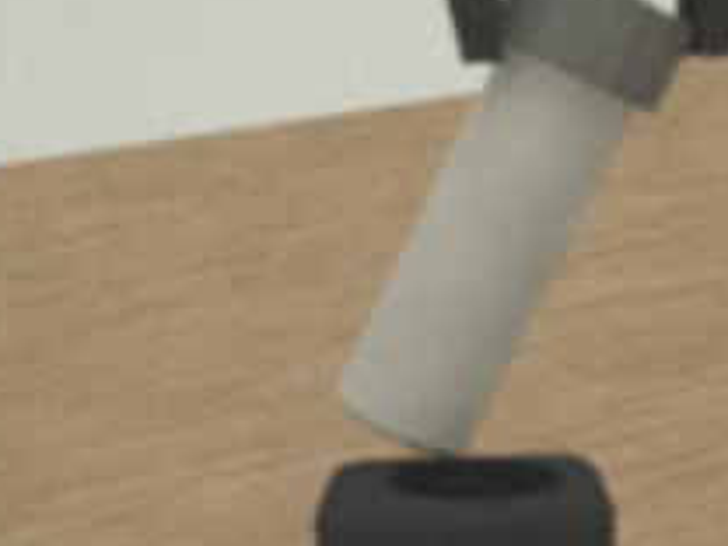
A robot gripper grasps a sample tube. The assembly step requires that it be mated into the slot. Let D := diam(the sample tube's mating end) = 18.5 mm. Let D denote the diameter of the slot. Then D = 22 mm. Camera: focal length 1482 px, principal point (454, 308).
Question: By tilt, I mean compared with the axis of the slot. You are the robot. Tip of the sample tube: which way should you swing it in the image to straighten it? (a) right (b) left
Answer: a
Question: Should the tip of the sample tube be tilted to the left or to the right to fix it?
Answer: The tip should be tilted to the right.
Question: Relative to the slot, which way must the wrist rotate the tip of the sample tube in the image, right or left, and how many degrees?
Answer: Right, 27 degrees
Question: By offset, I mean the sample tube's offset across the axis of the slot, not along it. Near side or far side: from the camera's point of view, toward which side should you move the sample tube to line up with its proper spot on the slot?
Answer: Near side
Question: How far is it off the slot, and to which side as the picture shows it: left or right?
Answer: 9.4 mm to the left
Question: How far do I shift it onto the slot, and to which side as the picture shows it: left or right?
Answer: 9.4 mm to the right
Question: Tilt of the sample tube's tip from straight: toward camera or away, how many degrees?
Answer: Away, 6°
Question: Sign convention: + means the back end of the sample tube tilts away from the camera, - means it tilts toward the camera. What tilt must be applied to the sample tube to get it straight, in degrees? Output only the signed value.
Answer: +6
